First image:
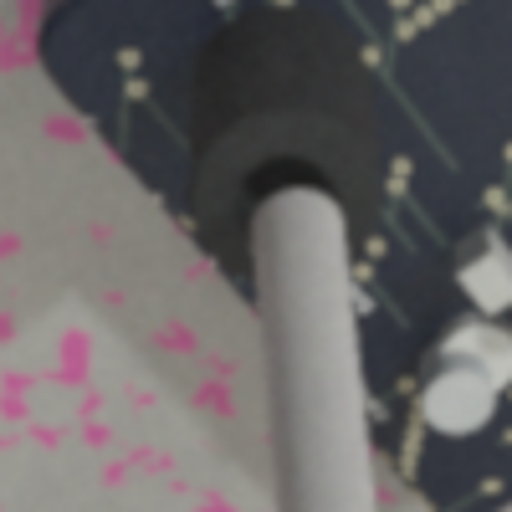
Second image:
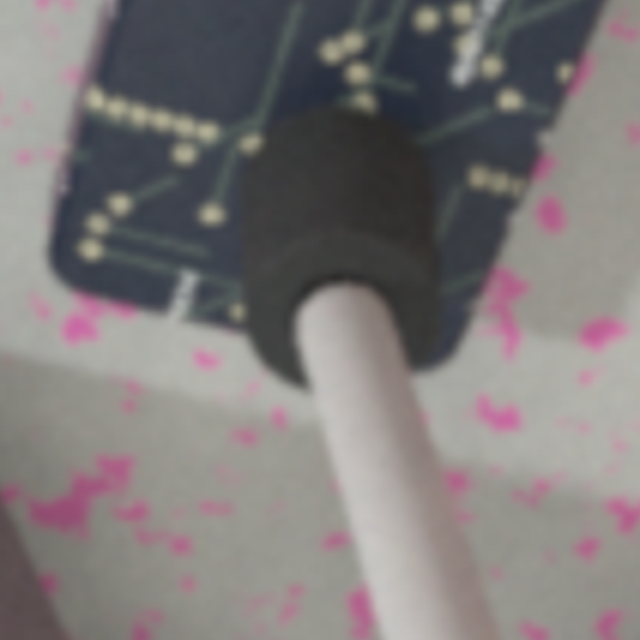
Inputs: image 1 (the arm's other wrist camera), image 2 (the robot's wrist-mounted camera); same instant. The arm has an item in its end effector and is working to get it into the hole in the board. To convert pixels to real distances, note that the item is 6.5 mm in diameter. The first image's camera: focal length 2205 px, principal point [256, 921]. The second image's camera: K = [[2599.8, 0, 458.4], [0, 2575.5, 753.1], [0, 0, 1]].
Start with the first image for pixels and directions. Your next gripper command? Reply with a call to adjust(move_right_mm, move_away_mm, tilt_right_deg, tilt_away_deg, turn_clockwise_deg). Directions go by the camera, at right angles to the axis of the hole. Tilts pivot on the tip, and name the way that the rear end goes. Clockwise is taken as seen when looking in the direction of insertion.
adjust(-0.8, -0.6, -2, -10, 0)
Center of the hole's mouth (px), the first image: [285, 204]
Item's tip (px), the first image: [297, 226]
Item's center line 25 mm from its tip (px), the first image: [322, 478]
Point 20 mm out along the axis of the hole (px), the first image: [290, 356]
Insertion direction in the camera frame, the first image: [-0.01, -0.73, 0.68]
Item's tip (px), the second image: [344, 327]
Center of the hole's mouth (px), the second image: [343, 320]
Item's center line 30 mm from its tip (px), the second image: [415, 555]
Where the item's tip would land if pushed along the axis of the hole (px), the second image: [343, 308]
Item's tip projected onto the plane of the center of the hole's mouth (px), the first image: [296, 210]
